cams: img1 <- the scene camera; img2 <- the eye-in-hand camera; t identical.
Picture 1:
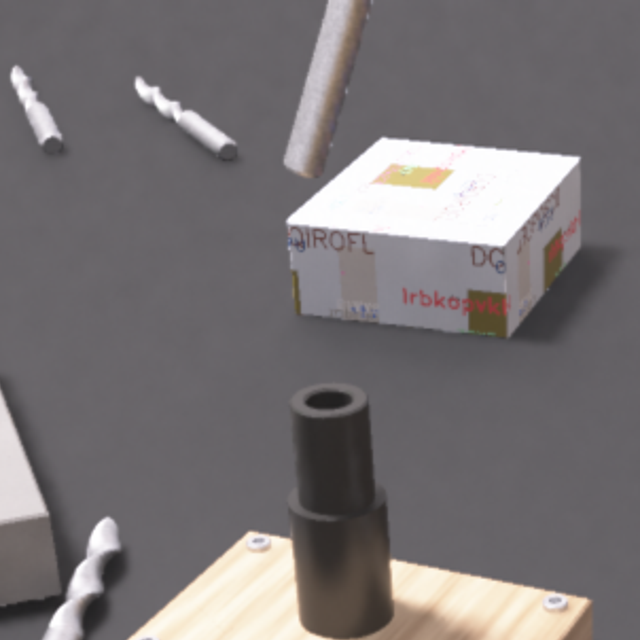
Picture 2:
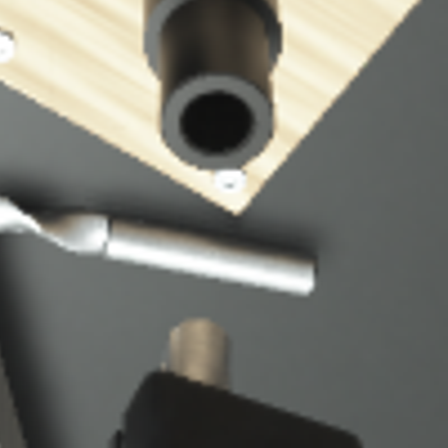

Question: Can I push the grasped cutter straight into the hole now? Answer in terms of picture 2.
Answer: No. Swing the grasped cutter's rear end 3° to the right and 20° further from the camera, pivoting on its leading end. Shift the grasped cutter 0.3 cm to the right and 0.1 cm nearer to the camera. Then slide it straight in.
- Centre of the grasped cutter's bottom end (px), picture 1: [302, 172]
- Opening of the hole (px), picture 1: [329, 398]
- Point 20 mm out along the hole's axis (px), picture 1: [320, 296]
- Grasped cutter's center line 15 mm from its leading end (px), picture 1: [325, 89]
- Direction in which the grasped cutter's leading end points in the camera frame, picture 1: [-0.34, 0.88, 0.34]
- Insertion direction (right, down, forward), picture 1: [-0.02, 0.86, 0.50]
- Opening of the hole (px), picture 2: [217, 124]
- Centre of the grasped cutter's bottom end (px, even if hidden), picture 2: [199, 350]
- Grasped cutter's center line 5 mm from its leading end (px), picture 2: [197, 365]
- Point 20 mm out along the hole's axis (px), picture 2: [222, 217]
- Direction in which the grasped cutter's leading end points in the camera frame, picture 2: [0.03, -0.18, 0.98]
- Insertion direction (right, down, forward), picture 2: [-0.03, -0.51, 0.86]
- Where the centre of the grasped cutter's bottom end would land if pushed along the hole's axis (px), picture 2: [192, 132]
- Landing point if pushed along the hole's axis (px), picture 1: [320, 392]
